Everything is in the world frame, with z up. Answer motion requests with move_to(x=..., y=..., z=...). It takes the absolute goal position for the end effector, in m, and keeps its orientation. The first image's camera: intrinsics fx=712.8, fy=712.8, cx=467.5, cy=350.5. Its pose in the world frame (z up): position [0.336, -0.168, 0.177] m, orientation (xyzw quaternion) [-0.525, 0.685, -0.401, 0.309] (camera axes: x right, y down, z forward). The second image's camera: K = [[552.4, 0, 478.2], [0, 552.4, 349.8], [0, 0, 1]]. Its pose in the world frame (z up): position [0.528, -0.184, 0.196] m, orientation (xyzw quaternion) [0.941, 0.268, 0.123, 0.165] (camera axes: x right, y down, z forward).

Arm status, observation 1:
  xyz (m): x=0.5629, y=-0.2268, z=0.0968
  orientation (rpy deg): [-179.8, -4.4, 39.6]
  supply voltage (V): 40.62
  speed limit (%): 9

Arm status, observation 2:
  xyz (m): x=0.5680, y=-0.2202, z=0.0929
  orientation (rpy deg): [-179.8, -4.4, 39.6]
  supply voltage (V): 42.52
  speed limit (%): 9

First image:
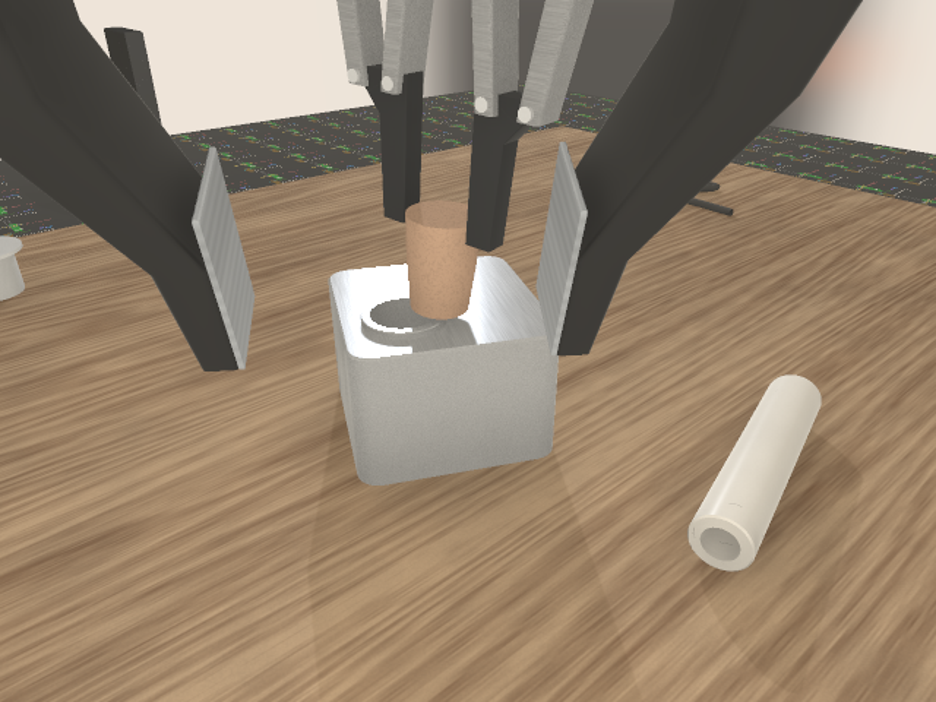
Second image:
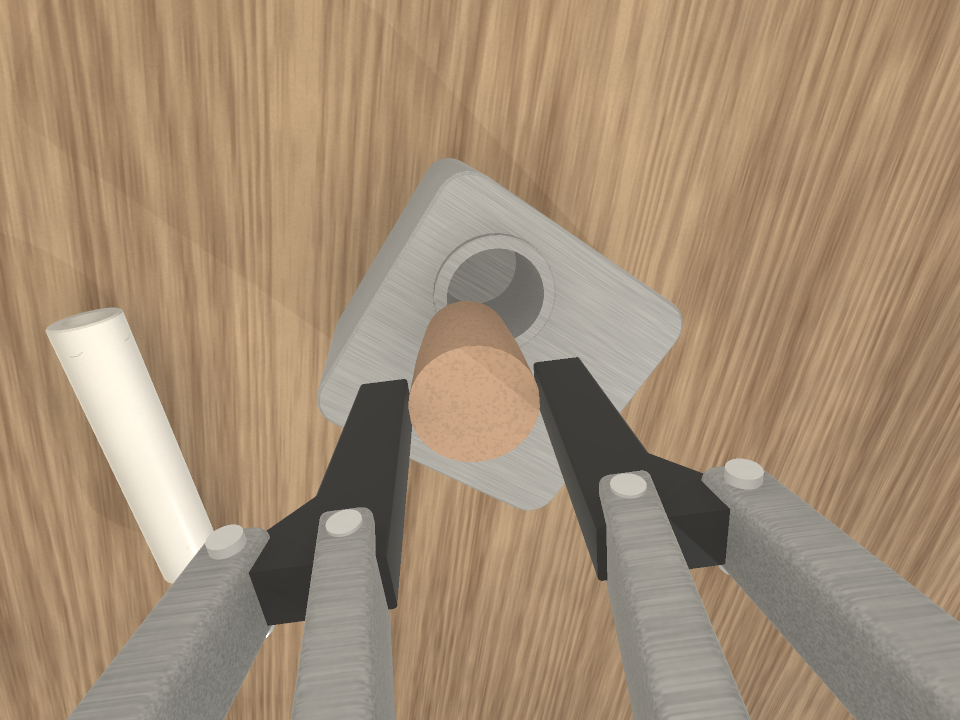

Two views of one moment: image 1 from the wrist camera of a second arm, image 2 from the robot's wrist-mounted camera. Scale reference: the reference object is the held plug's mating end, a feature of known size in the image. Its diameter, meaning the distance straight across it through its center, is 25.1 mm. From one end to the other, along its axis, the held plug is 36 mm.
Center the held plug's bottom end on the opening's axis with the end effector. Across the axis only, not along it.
move_to(x=0.5688, y=-0.2068, z=0.0929)
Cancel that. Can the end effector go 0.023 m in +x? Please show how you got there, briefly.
Now at x=0.5680, y=-0.2202, z=0.0929
Move by x=0.0230, y=0.0000, z=0.0000
x: 0.5680 + 0.0230 = 0.5910
y: -0.2202 + 0.0000 = -0.2202
z: 0.0929 + 0.0000 = 0.0929
Answer: move_to(x=0.5910, y=-0.2202, z=0.0929)
